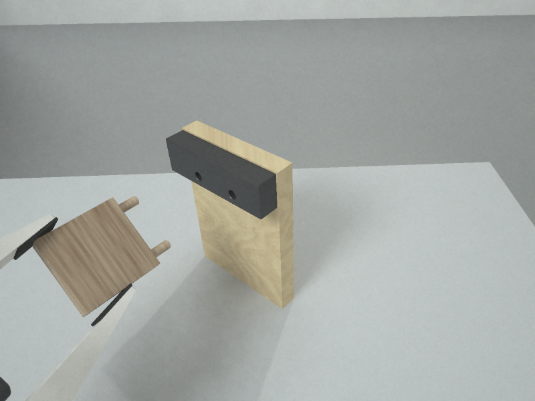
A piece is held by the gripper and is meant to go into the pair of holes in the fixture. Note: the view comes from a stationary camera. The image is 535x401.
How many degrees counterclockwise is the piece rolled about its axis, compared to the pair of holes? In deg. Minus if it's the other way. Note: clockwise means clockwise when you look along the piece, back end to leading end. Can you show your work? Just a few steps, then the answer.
Across its leading end, its midline runs from [134, 196] to [170, 247]
Matched to the pair of holes, that would run from [134, 209] to [172, 235]
So it's rolled about 41° clockwise
=> -41
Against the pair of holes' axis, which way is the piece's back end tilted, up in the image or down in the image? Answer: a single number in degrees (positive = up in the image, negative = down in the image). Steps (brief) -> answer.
Leading end at [152, 221]
50 mm back along its center line: [89, 261]
If it were straight, that would be at [89, 261]
The difference has a component of 0.0 px up in the image
At about 1.57 px/mm, that's 0.0 / 1.57 = 0.0 mm
Its back end leans asin(0.0 / 50) = 0° that way
=> 0
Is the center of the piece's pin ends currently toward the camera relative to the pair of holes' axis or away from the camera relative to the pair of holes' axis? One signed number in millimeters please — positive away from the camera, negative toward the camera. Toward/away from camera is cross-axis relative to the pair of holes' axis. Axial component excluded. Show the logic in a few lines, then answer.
Leading end at [152, 221], pair of holes at [214, 185]
Gap along the axis ≈ 55.5 mm
Pushed straight in, it lands at [210, 185]
Its miss has a component of 2.9 px away from the camera
Scale that way ≈ 0.65 px/mm
Offset = 2.9 / 0.65 = 4.5 mm
=> 4.5
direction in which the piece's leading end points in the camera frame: [0.67, -0.48, 0.57]
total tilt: 0 degrees
